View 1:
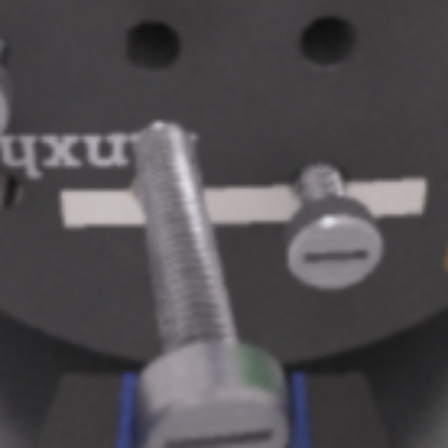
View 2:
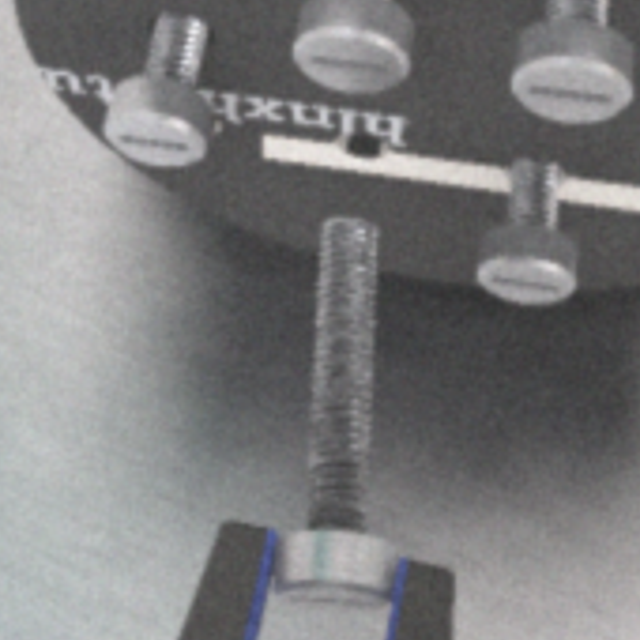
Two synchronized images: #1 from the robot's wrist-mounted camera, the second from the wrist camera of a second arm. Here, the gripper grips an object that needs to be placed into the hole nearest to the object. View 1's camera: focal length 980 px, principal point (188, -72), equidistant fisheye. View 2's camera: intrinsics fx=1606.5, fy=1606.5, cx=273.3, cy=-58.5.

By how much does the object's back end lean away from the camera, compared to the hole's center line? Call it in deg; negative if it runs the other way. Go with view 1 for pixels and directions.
+3
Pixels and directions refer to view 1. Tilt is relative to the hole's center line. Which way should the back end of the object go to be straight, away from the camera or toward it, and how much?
Toward the camera, 3 degrees.
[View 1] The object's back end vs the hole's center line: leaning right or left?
Right
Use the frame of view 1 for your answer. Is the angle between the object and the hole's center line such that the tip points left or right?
Left
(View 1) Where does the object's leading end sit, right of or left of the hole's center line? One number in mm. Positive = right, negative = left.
+1.7
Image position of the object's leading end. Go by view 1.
(163, 144)
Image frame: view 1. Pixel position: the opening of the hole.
(152, 48)
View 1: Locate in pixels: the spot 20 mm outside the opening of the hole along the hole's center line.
(151, 113)
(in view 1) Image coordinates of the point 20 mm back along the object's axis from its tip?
(181, 243)
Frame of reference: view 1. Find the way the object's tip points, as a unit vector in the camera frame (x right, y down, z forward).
[-0.13, -0.40, 0.91]
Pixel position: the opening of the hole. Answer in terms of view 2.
(365, 57)
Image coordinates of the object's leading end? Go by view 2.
(350, 227)
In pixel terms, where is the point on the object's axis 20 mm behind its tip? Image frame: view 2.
(343, 366)
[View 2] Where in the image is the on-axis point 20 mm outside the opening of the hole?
(346, 173)
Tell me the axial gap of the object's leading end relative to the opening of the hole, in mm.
28.3
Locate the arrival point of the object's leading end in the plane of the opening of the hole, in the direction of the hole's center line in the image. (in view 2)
(377, 58)
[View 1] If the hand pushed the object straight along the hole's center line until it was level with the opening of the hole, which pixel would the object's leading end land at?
(163, 47)
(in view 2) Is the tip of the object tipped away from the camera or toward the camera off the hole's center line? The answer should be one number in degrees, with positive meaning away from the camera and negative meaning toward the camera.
-3
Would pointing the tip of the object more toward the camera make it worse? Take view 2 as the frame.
Yes
